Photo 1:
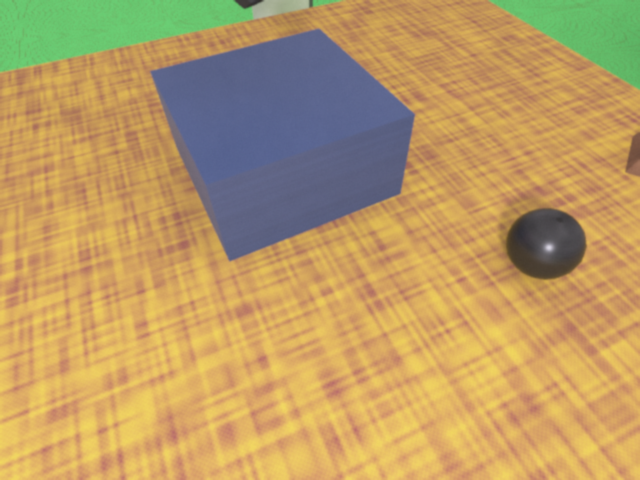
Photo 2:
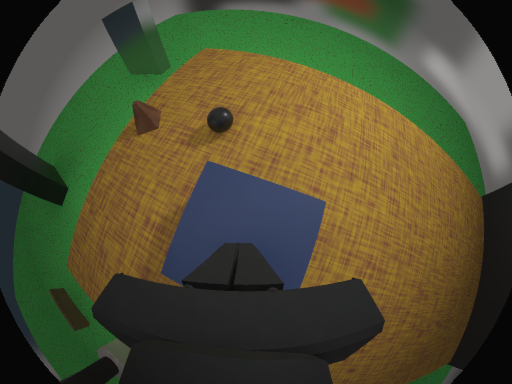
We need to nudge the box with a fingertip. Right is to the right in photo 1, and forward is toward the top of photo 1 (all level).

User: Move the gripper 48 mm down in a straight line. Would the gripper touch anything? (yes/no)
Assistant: no
